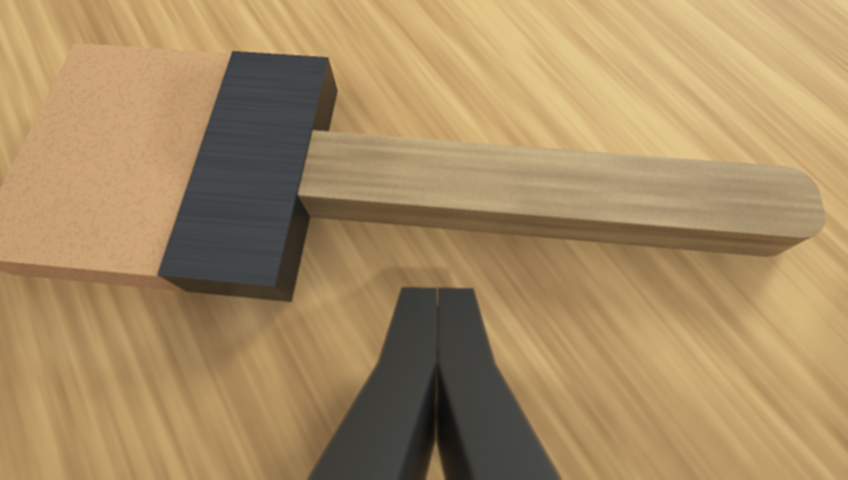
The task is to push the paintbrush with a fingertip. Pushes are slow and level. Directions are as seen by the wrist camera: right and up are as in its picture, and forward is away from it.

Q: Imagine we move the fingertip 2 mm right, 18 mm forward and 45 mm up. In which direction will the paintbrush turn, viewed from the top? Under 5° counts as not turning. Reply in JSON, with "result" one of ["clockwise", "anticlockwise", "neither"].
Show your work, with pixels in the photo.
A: The push goes from [437, 324] to [443, 136].
In the photo, it goes mostly up.
The center of mass is at [304, 173].
The push's line passes right of the center of mass.
Pushing up, right of the center of mass, turns it counterclockwise.
Answer: {"result": "anticlockwise"}
